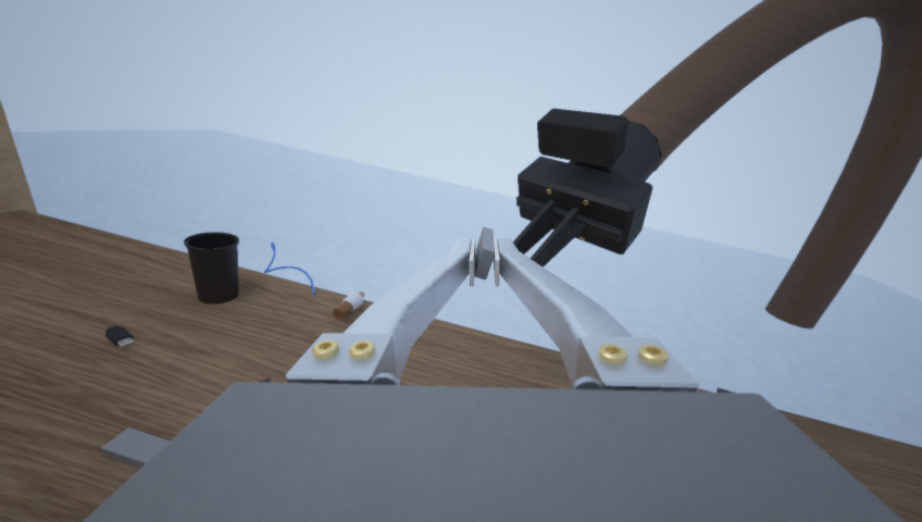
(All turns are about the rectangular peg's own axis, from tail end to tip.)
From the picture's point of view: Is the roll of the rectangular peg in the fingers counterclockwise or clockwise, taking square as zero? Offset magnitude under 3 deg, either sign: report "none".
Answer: clockwise
